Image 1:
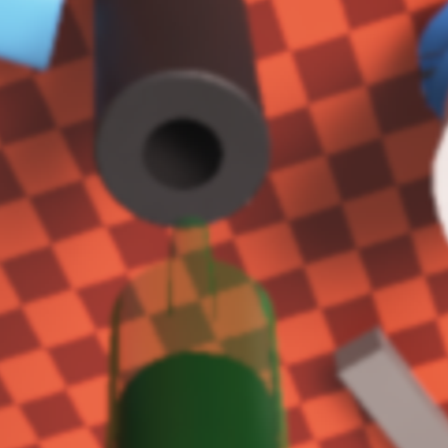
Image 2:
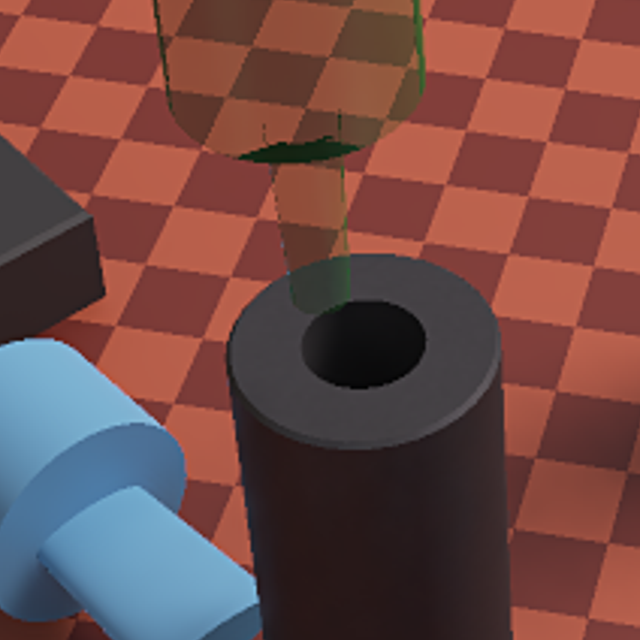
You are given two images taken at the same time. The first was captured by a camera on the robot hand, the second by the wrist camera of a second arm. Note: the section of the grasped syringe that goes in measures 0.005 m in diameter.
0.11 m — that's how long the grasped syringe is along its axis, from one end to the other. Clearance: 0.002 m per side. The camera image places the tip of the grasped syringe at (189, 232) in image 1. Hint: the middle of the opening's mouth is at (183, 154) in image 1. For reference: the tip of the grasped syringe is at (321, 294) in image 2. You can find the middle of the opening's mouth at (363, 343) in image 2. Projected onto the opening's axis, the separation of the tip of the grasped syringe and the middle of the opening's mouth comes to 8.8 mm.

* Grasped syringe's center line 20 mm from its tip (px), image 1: (193, 337)
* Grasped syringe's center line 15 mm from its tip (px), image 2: (301, 124)
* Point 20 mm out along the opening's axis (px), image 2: (345, 133)
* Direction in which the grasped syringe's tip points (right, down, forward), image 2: [-0.02, 0.76, 0.64]
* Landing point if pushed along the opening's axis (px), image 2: (330, 384)
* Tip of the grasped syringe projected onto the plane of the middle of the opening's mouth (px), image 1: (186, 190)
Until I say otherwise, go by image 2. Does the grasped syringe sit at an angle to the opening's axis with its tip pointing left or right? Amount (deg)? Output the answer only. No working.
Right, 1 degree
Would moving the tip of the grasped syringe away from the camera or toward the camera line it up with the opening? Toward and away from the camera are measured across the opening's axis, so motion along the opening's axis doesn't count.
Away
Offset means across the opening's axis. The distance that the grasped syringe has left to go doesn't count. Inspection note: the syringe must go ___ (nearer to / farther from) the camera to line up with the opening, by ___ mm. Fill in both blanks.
Farther from, 4 mm
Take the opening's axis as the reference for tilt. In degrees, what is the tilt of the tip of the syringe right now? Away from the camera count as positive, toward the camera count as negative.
-2°
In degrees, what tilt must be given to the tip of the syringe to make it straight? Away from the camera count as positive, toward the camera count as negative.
+2°
